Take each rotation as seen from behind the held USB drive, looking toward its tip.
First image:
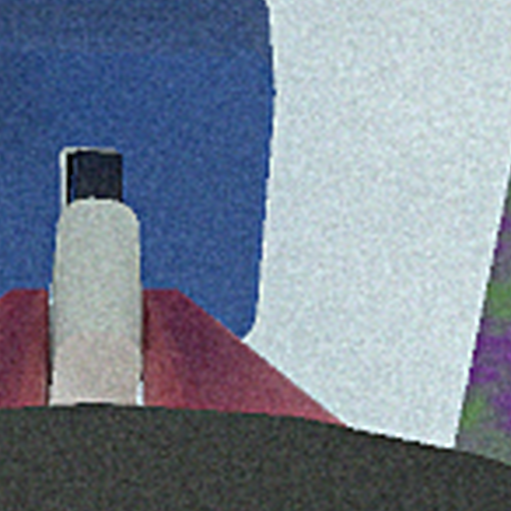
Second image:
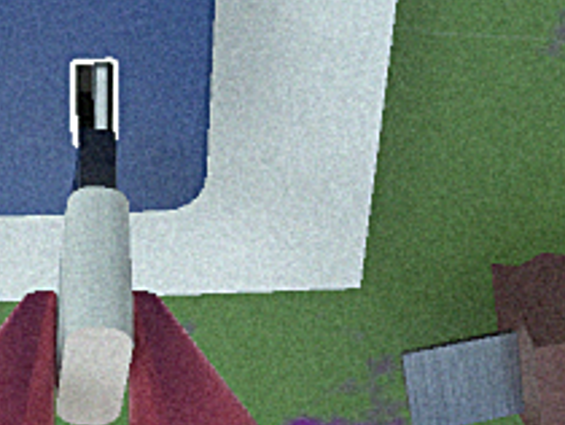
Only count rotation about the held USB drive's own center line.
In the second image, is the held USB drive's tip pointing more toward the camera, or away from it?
Away
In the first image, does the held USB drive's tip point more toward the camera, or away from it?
Away
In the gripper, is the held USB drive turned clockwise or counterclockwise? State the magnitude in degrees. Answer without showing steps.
6° clockwise
